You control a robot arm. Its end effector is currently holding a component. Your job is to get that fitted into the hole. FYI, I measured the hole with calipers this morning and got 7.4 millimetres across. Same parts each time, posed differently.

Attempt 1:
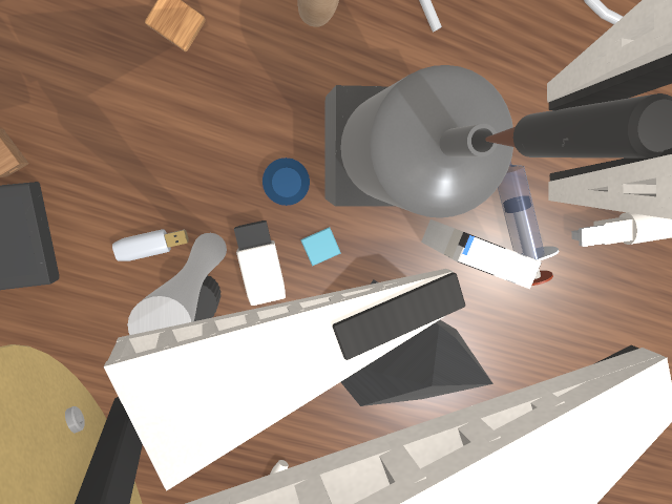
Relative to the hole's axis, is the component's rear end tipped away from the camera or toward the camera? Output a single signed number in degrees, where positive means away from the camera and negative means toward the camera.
0
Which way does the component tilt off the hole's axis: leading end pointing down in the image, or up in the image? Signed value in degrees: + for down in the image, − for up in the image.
0
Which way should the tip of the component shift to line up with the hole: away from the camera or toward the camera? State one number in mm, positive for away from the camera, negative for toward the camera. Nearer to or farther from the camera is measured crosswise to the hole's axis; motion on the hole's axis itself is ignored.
3
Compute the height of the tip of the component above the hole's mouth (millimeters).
10

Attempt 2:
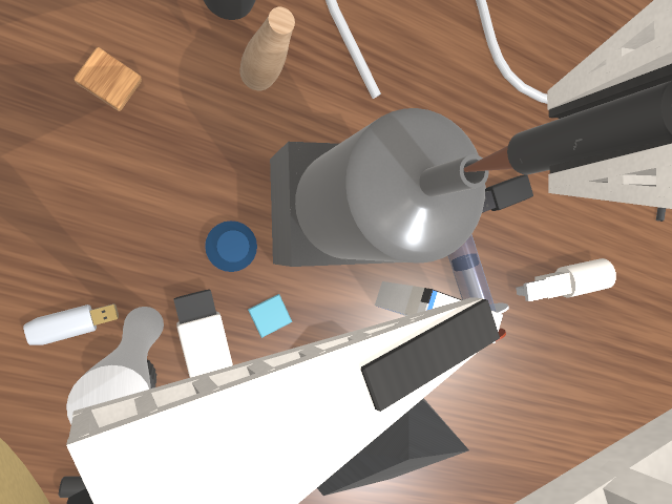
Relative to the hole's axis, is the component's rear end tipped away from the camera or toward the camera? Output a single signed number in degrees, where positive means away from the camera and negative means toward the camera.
0
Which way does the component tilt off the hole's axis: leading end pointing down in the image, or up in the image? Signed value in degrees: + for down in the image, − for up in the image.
0
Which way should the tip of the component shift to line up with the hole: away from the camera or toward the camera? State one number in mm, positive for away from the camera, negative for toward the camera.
5
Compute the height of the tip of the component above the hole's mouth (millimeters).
4
